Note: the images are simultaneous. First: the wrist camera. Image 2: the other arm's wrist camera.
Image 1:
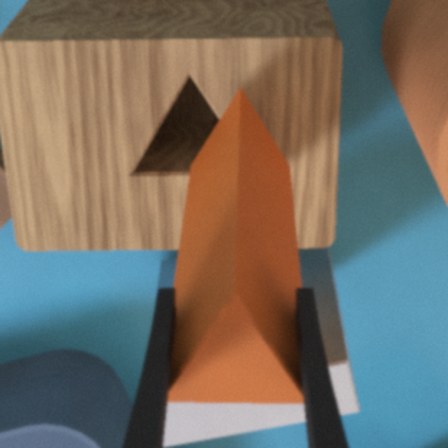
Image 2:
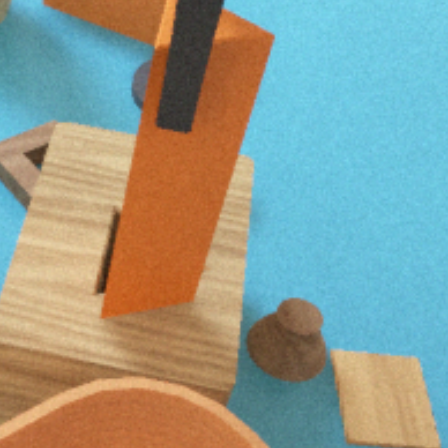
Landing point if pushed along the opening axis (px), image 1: (240, 138)
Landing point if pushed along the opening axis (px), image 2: (136, 290)
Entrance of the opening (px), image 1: (192, 142)
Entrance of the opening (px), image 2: (139, 255)
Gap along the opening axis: 0.4 mm
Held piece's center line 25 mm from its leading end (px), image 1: (239, 191)
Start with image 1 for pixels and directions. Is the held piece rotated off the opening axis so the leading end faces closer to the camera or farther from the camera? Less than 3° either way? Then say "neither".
neither
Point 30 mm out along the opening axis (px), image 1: (185, 207)
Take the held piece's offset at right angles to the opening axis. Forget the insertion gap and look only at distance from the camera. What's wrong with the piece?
Too close to the camera.
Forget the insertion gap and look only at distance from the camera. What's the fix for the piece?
Move it away from the camera.
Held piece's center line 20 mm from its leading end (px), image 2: (149, 234)
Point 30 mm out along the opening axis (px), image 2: (157, 170)
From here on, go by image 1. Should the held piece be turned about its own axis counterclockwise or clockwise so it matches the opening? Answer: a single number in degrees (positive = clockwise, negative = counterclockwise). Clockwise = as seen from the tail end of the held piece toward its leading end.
-0.8
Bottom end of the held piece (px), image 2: (136, 289)
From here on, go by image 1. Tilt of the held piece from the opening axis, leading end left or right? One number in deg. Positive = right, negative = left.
1.0
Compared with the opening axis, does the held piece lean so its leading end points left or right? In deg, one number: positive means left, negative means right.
-1.0
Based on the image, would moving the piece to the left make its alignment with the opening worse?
No
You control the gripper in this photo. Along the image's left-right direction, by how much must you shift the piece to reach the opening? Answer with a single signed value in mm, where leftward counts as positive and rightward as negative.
+11.8 mm
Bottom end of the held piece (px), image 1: (240, 139)
